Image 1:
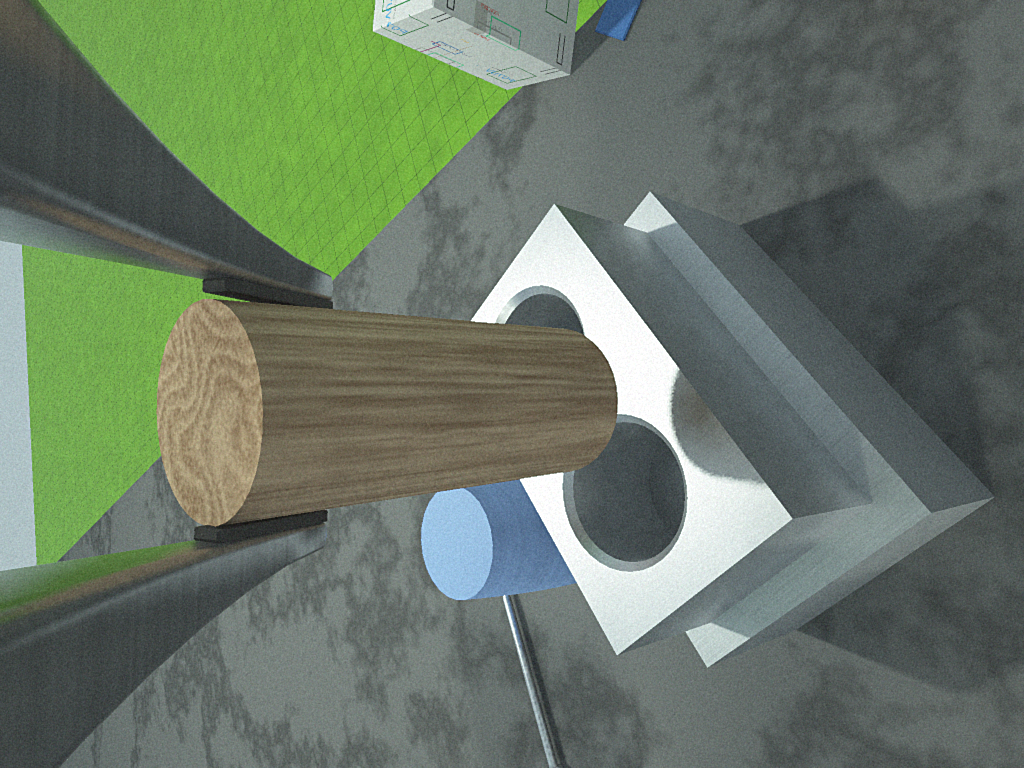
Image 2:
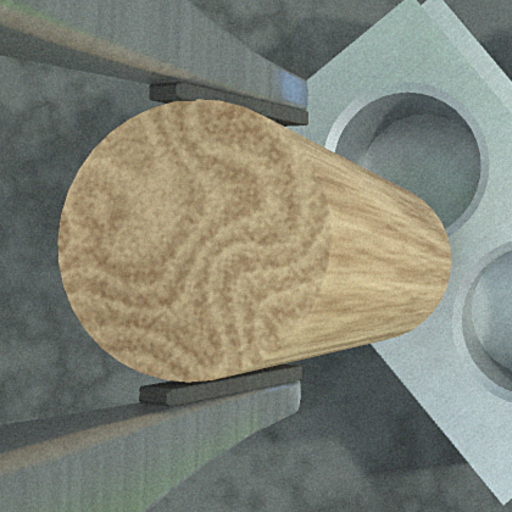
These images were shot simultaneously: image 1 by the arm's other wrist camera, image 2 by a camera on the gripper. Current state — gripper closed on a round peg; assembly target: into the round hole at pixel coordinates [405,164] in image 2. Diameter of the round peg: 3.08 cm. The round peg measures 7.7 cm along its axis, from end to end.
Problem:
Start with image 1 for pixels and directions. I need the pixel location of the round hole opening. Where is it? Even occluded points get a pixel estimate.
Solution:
[620, 491]
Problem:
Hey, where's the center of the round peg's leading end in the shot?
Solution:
[558, 400]
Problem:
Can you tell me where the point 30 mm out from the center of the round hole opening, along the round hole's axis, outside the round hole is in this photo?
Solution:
[531, 500]
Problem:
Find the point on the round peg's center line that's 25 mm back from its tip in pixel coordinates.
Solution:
[476, 403]
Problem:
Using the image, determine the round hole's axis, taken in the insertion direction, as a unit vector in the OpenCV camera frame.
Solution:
[0.72, 0.04, 0.69]
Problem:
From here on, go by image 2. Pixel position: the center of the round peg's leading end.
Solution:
[373, 261]
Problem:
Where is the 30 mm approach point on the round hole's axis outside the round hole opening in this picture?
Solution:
[383, 150]
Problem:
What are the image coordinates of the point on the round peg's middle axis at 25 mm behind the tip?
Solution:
[335, 256]
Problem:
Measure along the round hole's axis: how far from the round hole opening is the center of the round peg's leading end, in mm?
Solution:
24.8 mm
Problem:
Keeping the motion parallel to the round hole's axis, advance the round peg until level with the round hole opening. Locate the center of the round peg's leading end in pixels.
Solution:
[393, 259]
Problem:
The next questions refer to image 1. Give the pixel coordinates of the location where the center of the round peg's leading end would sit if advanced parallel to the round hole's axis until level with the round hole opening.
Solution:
[628, 402]
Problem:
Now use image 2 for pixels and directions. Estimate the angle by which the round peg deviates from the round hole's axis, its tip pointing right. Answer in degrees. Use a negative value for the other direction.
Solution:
4
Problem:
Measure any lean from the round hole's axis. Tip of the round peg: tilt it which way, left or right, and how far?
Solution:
4° to the left
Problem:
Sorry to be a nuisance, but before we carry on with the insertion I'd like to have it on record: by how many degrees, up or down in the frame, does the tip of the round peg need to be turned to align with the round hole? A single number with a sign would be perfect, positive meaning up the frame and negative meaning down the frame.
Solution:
+3°
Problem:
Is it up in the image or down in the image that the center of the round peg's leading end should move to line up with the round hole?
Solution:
Up
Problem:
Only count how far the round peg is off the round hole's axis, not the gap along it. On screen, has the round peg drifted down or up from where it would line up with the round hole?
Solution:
Down
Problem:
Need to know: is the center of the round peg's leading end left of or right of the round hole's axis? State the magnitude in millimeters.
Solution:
2.7 mm left
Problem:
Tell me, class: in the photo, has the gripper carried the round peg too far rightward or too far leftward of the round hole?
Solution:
It has carried it too far leftward.
